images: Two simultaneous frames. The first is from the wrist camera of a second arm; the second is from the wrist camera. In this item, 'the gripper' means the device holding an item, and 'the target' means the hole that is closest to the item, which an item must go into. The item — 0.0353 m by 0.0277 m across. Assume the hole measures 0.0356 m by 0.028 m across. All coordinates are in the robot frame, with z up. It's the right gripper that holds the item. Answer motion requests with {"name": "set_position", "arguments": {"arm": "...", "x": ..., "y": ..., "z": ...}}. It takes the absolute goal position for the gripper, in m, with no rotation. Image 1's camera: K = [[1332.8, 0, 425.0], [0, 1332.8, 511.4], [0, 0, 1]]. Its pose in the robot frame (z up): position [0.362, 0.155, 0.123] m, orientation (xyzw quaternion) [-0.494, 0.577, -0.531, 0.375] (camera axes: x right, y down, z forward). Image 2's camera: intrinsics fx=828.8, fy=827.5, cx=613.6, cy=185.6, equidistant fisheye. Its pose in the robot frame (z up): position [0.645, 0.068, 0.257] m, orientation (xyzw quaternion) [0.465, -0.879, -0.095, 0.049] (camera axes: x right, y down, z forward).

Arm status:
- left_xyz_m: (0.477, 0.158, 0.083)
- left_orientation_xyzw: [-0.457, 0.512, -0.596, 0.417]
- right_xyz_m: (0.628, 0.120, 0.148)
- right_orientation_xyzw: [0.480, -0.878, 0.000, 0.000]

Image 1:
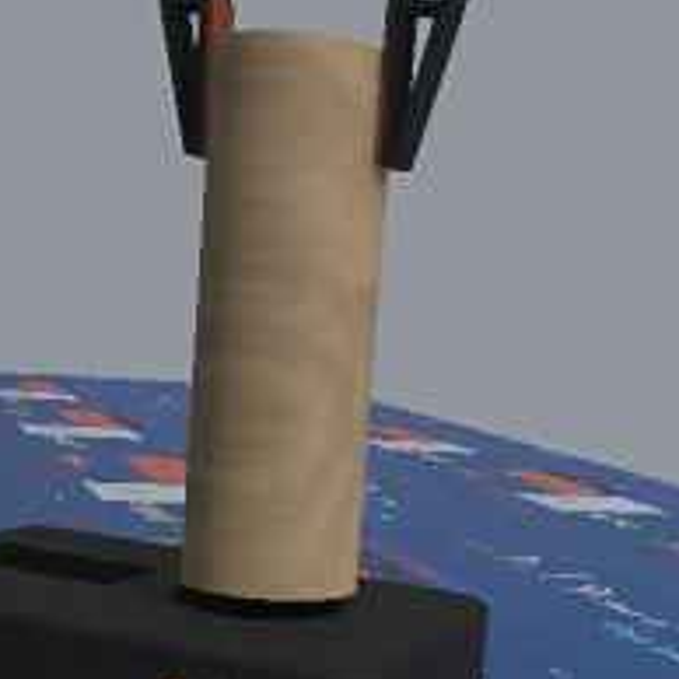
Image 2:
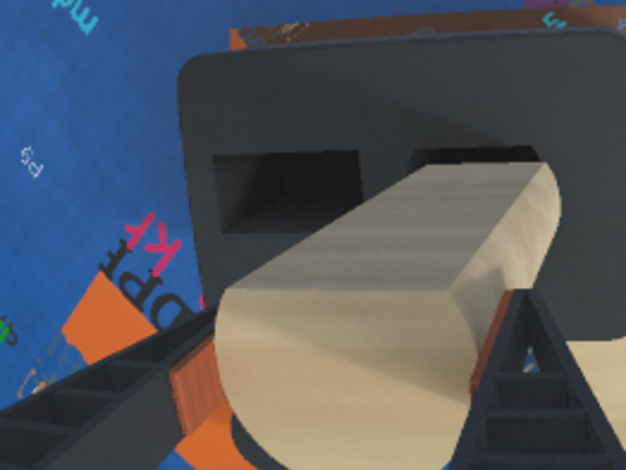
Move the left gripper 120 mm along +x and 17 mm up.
{"name": "set_position", "arguments": {"arm": "left", "x": 0.597, "y": 0.158, "z": 0.100}}
